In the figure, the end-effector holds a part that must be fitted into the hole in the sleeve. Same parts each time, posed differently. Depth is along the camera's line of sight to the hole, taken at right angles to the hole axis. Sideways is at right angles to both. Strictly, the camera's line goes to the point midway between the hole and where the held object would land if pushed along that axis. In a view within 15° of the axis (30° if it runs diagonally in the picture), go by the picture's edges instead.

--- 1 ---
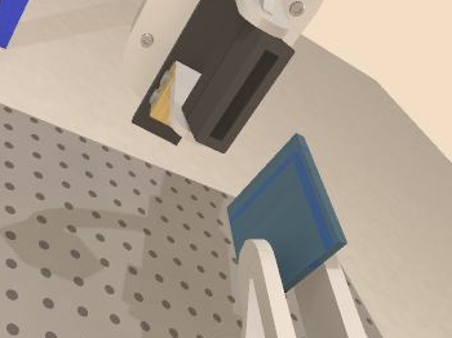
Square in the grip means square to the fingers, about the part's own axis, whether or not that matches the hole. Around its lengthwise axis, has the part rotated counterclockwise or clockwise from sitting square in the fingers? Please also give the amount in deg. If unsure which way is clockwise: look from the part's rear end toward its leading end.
Clockwise, 26 deg
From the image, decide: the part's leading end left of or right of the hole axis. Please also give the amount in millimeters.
Left, 2.9 mm
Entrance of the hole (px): (242, 98)
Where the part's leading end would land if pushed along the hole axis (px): (228, 118)

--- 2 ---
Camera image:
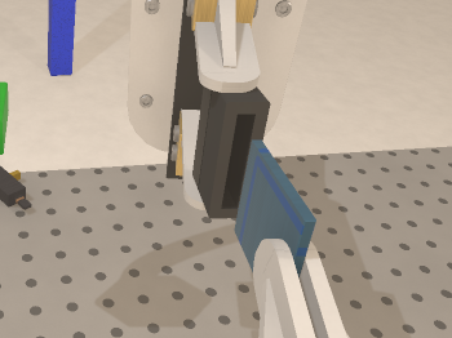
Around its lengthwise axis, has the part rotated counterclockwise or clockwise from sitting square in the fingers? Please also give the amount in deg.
0 deg
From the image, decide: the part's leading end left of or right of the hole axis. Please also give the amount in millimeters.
Left, 0.6 mm
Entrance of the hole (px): (237, 164)
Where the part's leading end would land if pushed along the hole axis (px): (234, 164)

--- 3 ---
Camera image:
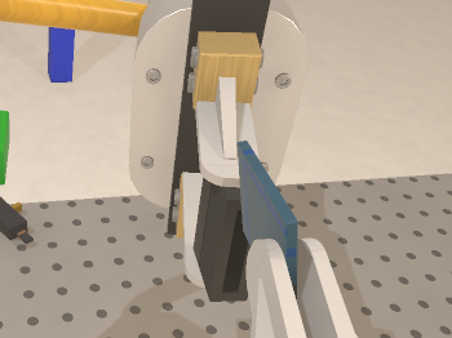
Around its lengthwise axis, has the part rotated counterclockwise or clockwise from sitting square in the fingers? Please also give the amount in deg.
Counterclockwise, 13 deg
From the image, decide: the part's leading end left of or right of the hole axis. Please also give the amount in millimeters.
Right, 8.0 mm
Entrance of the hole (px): (237, 254)
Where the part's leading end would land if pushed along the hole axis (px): (244, 187)

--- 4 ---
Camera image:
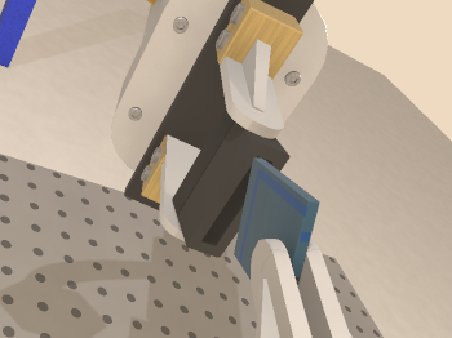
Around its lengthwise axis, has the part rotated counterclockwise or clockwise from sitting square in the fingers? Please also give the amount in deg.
Clockwise, 5 deg
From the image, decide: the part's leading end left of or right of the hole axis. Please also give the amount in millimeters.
Right, 2.1 mm
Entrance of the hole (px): (235, 203)
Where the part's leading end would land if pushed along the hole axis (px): (241, 196)

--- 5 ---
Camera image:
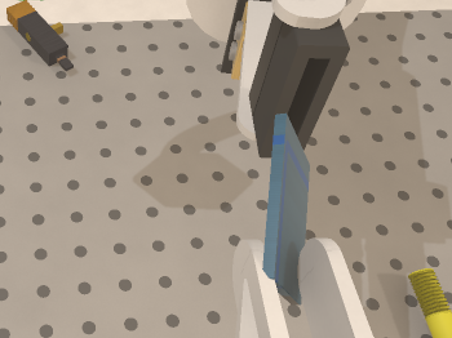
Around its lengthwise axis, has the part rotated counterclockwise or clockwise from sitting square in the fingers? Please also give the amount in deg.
Counterclockwise, 32 deg
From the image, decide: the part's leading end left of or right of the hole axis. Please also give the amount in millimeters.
Left, 2.5 mm
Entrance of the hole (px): (299, 108)
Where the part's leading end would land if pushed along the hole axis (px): (283, 96)

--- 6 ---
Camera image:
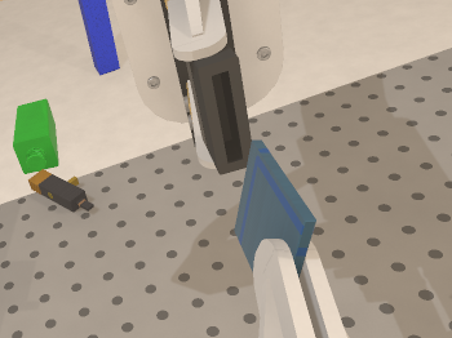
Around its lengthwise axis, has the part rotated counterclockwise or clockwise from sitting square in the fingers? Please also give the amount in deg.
0 deg
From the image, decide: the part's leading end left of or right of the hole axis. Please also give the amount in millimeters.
Left, 4.1 mm
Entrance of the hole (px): (228, 119)
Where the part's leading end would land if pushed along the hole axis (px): (219, 137)

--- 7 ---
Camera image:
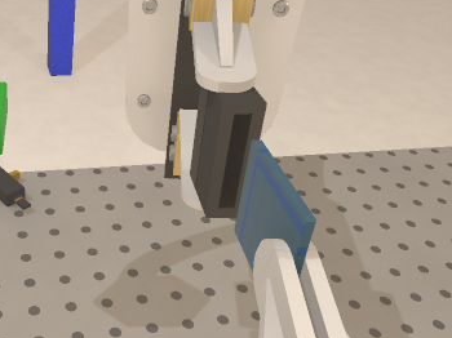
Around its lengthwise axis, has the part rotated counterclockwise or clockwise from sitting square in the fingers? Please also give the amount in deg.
0 deg
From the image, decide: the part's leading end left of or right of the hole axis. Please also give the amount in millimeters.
0.0 mm
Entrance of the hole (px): (234, 164)
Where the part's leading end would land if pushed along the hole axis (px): (234, 164)

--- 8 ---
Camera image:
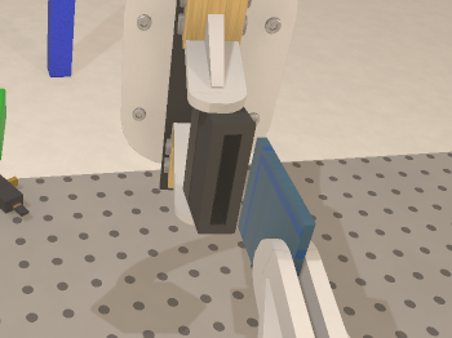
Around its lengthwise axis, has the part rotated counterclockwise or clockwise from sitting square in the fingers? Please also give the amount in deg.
0 deg
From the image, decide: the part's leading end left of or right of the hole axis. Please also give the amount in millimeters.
Right, 5.2 mm
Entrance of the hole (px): (224, 182)
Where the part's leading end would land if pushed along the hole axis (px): (238, 161)
